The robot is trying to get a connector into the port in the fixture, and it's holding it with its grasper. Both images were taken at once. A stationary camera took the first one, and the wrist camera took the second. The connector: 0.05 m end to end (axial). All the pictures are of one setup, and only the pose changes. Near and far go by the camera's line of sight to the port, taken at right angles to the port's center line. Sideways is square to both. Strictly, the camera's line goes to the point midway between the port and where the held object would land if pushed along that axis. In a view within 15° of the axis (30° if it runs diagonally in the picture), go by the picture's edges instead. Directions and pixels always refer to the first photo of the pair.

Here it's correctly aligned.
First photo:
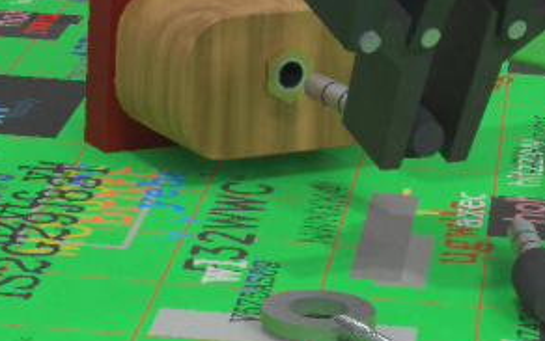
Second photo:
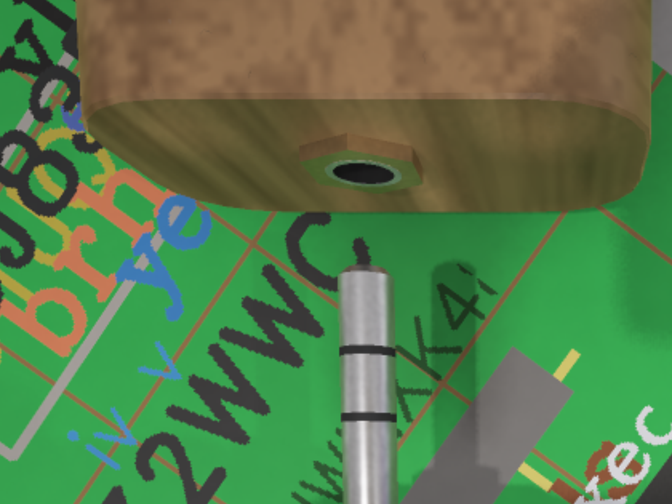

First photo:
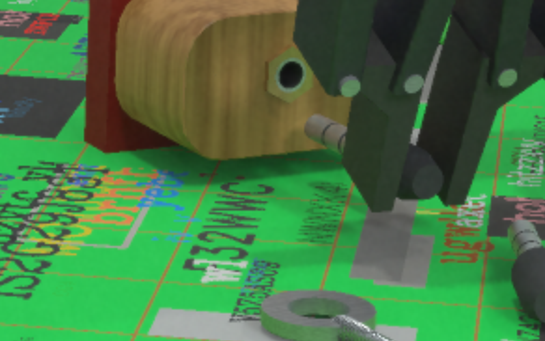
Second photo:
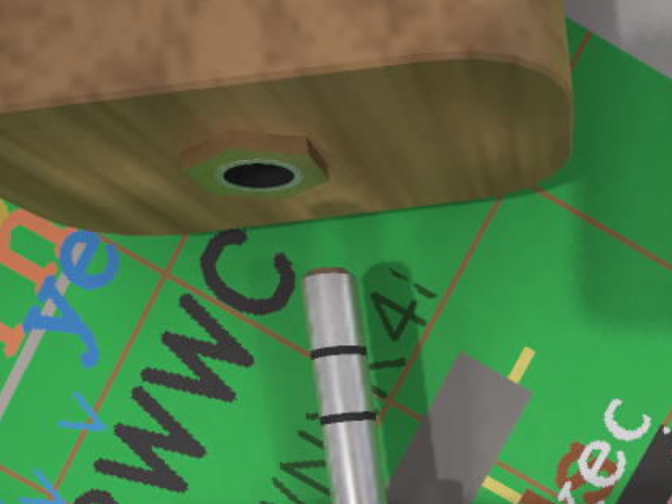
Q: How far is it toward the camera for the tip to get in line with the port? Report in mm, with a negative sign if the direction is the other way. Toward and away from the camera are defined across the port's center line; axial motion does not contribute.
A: +7.5

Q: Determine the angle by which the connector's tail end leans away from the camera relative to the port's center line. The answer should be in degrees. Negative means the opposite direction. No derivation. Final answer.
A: 0
